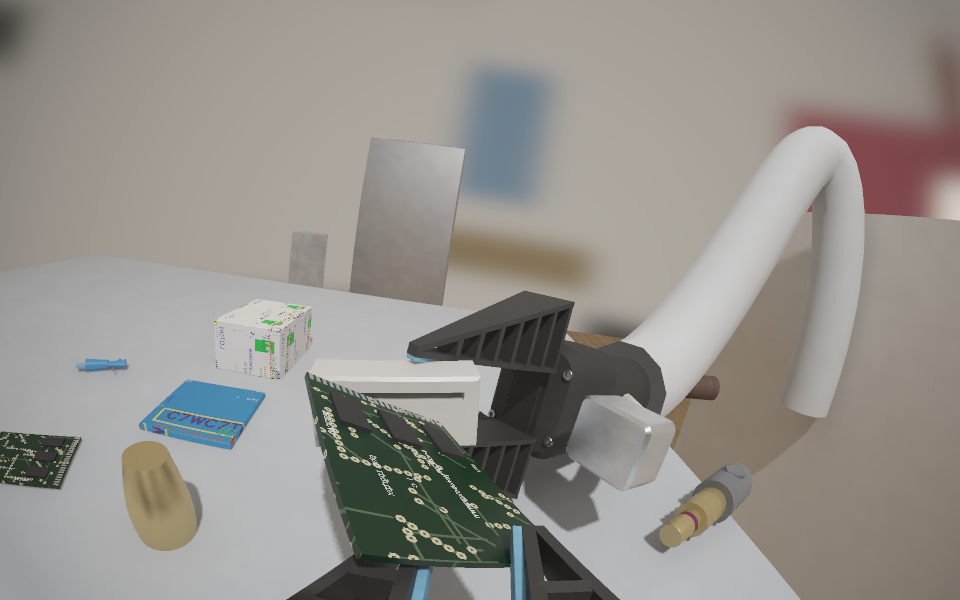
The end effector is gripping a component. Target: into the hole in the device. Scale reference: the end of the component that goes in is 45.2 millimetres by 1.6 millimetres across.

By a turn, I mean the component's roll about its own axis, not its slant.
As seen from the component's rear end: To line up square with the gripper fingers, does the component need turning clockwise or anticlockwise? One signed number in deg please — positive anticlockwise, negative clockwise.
29
